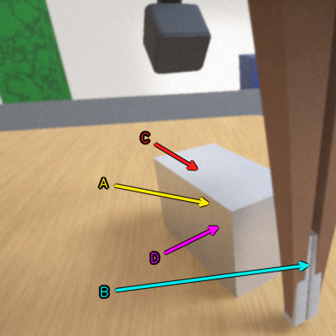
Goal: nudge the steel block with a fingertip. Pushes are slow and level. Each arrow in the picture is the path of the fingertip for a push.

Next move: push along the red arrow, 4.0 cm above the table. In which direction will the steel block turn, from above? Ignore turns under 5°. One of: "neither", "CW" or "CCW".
neither

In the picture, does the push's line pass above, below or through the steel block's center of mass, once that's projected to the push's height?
Through it

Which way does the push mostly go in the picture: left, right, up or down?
right

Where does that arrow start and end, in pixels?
From (155, 144) to (195, 168)
